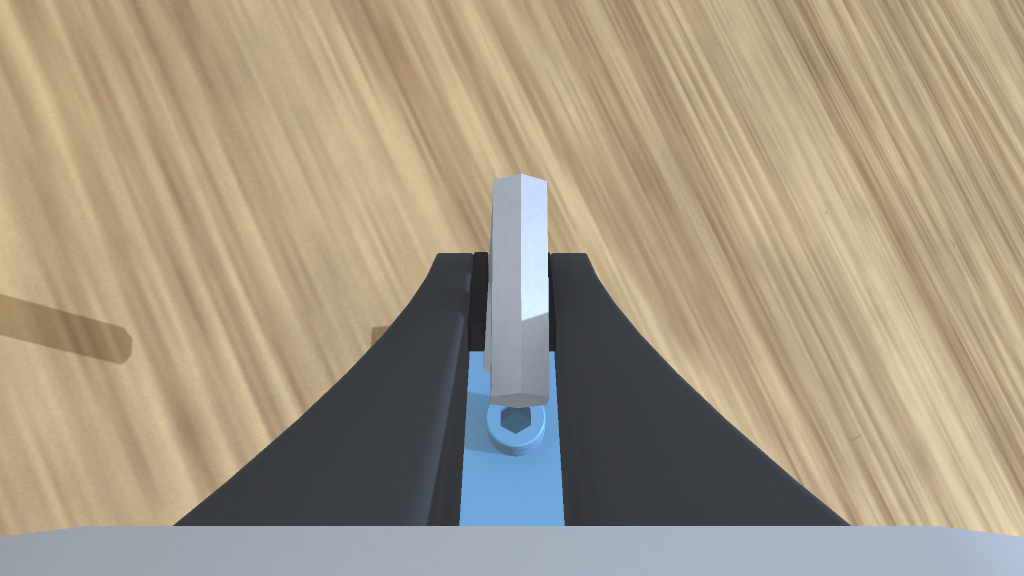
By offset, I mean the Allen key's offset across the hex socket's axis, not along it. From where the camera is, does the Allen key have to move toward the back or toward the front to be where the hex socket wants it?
back
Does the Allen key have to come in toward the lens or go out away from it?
out
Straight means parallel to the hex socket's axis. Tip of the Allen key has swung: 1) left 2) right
1
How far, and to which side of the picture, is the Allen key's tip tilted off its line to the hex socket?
3° to the left
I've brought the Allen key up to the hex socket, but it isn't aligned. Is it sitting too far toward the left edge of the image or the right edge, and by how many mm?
The left edge, 2.5 mm
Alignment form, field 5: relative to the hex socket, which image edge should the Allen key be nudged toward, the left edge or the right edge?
Right edge
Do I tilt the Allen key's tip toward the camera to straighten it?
Yes.
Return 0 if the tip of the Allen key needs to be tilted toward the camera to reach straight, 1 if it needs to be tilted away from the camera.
0
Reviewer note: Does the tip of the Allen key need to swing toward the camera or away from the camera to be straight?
The tip needs to swing 5° toward the camera.
